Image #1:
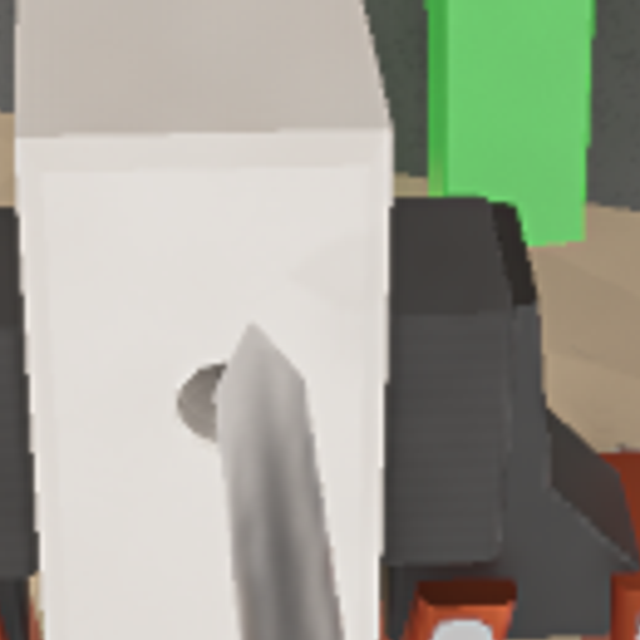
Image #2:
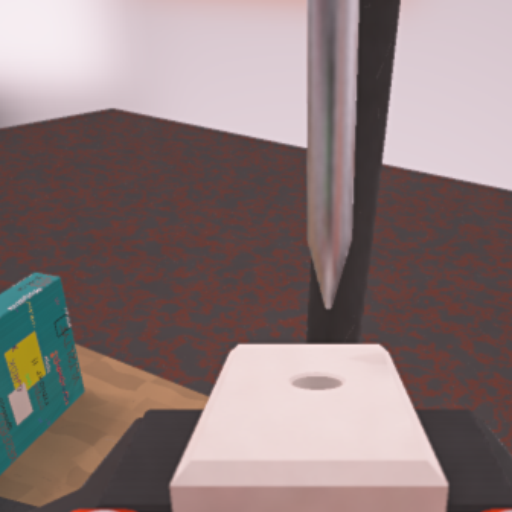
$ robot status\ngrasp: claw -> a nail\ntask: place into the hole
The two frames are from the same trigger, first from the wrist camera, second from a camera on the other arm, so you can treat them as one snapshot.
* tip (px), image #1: (252, 328)
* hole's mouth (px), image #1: (224, 406)
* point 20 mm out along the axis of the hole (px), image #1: (241, 580)
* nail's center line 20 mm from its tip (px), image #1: (274, 507)
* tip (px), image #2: (328, 307)
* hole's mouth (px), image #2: (317, 380)
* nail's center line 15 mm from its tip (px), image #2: (330, 175)
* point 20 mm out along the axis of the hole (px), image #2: (318, 192)
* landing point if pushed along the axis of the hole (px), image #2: (327, 358)
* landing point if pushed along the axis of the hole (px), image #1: (246, 277)
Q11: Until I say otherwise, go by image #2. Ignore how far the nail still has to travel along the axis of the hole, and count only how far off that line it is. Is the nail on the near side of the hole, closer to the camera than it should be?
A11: No
